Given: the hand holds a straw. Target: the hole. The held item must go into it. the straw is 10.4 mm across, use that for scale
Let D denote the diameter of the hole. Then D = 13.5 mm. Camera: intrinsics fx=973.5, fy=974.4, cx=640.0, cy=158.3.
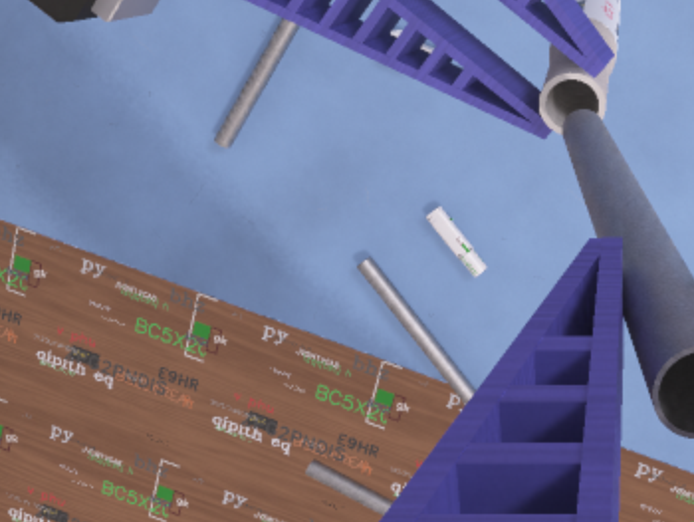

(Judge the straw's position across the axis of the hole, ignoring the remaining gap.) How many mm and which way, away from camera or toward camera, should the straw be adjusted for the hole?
2.1 mm toward the camera.
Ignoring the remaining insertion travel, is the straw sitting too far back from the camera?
Yes.
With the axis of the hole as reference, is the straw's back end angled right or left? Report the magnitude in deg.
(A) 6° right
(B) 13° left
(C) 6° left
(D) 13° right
A
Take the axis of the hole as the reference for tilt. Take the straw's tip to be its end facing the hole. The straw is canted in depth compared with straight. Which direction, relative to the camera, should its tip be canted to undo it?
Toward the camera
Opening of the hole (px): [572, 105]
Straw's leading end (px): [583, 130]
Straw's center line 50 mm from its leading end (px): [605, 179]
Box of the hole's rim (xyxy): [545, 79, 599, 130]
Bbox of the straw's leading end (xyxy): [561, 109, 604, 151]
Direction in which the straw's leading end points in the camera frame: [-0.14, -0.22, 0.97]
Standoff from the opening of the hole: 11.0 mm
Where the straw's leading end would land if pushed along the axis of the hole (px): [585, 115]
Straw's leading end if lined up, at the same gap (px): [569, 119]
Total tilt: 12°
